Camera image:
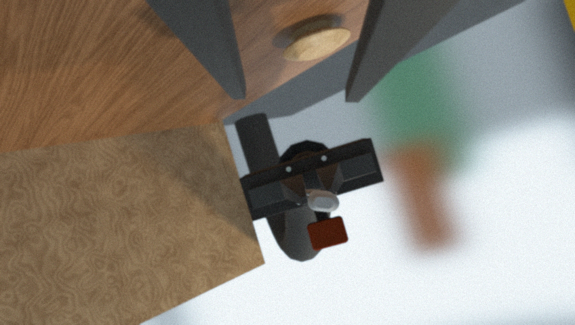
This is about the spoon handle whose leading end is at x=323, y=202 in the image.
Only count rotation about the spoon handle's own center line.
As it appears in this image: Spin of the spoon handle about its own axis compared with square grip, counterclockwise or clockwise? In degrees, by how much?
Clockwise, 23°
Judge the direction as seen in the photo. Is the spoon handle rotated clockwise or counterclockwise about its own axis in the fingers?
Clockwise
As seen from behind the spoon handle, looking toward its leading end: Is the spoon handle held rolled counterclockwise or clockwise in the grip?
Counterclockwise
